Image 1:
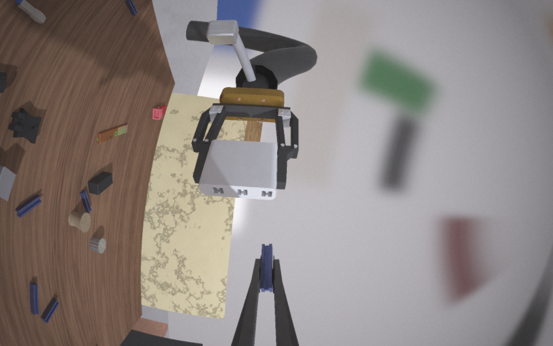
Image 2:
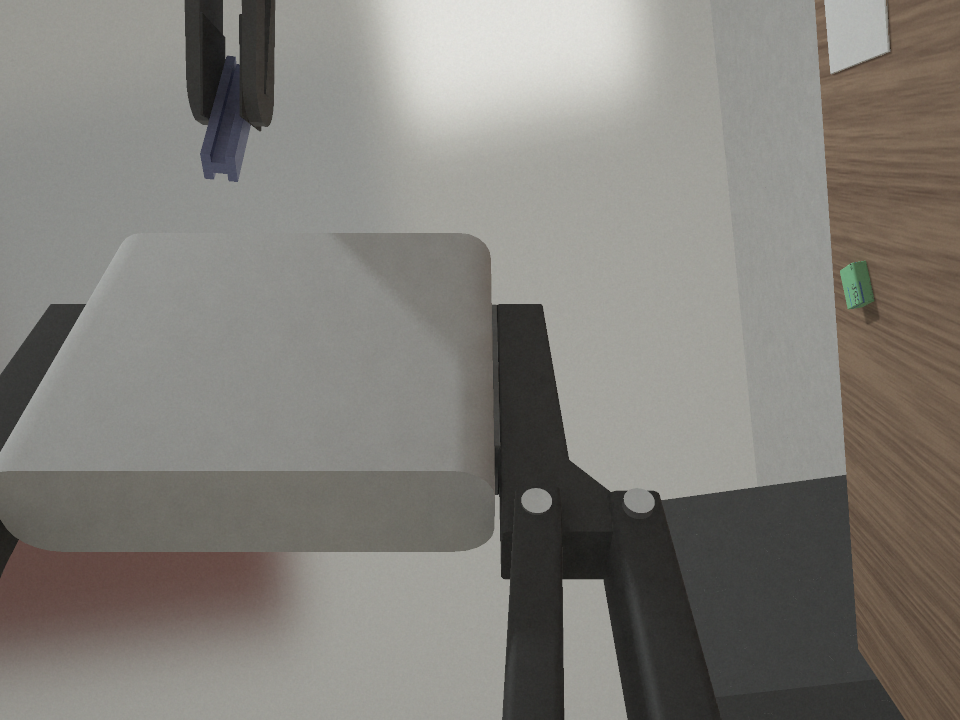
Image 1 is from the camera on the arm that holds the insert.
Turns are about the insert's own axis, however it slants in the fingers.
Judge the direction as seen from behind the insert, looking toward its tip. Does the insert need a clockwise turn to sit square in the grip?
yes
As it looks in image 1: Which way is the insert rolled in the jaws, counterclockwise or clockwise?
counterclockwise
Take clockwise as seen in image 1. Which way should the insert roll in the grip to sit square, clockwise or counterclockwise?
clockwise
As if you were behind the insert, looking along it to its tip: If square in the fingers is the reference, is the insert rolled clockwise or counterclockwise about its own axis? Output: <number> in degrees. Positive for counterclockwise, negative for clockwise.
+7
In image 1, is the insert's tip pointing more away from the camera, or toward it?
away
